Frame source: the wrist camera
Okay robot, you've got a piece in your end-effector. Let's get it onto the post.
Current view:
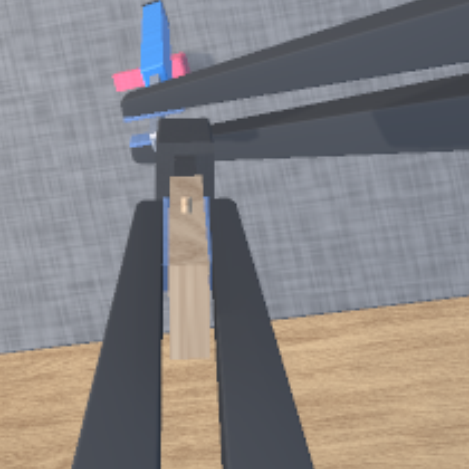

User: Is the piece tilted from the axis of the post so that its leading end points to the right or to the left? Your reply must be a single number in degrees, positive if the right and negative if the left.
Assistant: 1
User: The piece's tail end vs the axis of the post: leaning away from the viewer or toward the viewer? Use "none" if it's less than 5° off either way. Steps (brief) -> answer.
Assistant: Leading end at (183, 150)
50 mm back along its center line: (186, 220)
If it were straight, that would be at (194, 269)
The difference has a component of 47.8 px toward the viewer
At about 5.7 px/mm, that's 47.8 / 5.7 = 8.4 mm
Its tail end leans asin(8.4 / 50) = 10° that way, so its leading end points away from the viewer
Answer: toward
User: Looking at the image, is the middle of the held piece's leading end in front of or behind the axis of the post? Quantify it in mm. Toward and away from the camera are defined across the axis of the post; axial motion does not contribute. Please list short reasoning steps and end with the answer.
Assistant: Leading end at (183, 150), post at (157, 145)
Gap along the axis ≈ 11.9 mm
Pushed straight on, it lands at (182, 130)
Its miss has a component of 12.8 px toward the viewer
Scale that way ≈ 4.05 px/mm
Offset = 12.8 / 4.05 = 3.2 mm
Answer: in front, 3.2 mm
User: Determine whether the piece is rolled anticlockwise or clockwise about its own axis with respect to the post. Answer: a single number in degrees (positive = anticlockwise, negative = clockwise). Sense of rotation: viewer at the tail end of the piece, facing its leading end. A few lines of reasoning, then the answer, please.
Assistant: Across its leading end, its midline runs from (158, 151) to (209, 150)
Matched to the post, that would run from (159, 159) to (208, 142)
So it's rolled about 18° clockwise
Answer: -18
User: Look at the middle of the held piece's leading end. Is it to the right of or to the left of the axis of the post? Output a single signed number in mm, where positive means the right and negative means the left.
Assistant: 6.0
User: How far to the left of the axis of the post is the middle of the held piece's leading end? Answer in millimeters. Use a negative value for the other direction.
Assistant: -6.0
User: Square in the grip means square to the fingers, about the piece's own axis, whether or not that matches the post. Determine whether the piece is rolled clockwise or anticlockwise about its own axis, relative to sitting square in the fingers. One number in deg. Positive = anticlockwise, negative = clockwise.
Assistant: 0
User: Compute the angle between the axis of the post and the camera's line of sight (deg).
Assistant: 22°
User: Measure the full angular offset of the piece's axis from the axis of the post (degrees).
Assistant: 10°
